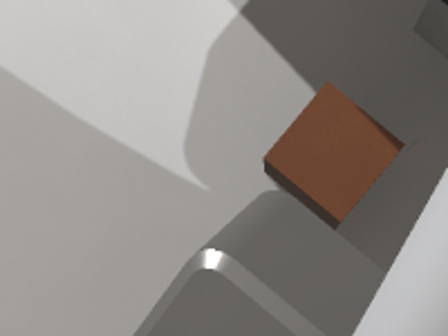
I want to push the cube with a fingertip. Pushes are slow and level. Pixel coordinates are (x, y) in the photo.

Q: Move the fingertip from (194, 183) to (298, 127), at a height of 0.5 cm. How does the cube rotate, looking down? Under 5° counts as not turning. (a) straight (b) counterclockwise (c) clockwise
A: c
